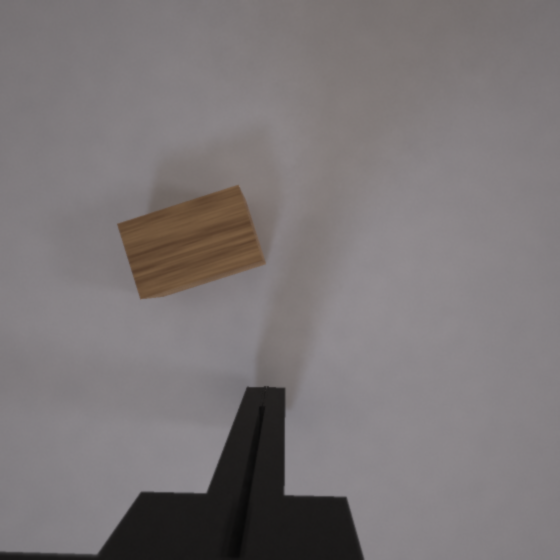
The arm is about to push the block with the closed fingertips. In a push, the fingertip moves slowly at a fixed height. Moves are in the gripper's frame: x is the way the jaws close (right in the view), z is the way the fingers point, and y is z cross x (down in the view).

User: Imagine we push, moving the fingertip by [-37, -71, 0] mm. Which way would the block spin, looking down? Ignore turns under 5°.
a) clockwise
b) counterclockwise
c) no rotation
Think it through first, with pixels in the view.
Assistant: The push goes from [266, 412] to [175, 229].
In the view, it goes mostly up.
The center of mass is at [197, 245].
The push's line passes left of the center of mass.
Pushing up, left of the center of mass, turns it clockwise.
Answer: a
